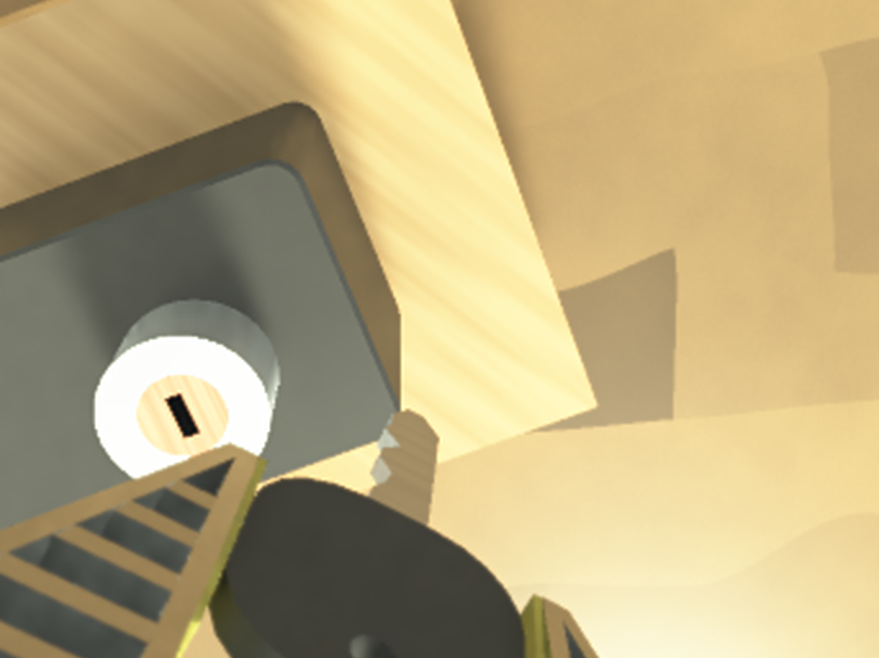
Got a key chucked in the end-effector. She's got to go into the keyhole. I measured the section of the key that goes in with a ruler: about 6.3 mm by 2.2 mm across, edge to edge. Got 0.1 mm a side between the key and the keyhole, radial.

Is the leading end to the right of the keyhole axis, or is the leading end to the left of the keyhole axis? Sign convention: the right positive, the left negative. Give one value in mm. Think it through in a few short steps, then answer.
Leading end at (411, 420), keyhole at (182, 415)
Gap along the axis ≈ 28.7 mm
Pushed straight in, it lands at (408, 320)
Its miss has a component of 203.7 px to the right
Scale that way ≈ 7.57 px/mm
Offset = 203.7 / 7.57 = 26.9 mm
Final answer: 26.9

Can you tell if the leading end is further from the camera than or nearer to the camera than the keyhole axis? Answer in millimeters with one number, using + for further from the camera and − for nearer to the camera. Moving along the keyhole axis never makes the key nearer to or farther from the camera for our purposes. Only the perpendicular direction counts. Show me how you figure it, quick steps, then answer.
Leading end at (411, 420), keyhole at (182, 415)
Gap along the axis ≈ 28.7 mm
Pushed straight in, it lands at (408, 320)
Its miss has a component of 132.3 px nearer to the camera
Scale that way ≈ 6.86 px/mm
Offset = 132.3 / 6.86 = 19.3 mm
Final answer: -19.3

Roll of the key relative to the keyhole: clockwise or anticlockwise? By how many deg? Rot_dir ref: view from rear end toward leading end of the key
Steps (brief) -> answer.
Across its leading end, its midline runs from (403, 416) to (418, 424)
Matched to the keyhole, that would run from (408, 413) to (414, 427)
So it's rolled about 41° anticlockwise
Final answer: 41° anticlockwise

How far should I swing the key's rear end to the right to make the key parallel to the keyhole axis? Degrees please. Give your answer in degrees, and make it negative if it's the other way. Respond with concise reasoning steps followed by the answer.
Leading end at (411, 420)
30 mm back along its center line: (382, 574)
If it were straight, that would be at (415, 583)
The difference has a component of 34.0 px to the left
At about 11.67 px/mm, that's 34.0 / 11.67 = 2.9 mm
Its rear end leans asin(2.9 / 30) = 6° that way, so its leading end points to the right
Final answer: 6

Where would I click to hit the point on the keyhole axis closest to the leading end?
(138, 534)

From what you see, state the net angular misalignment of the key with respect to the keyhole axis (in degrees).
6

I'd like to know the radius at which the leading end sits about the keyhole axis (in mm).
33.1
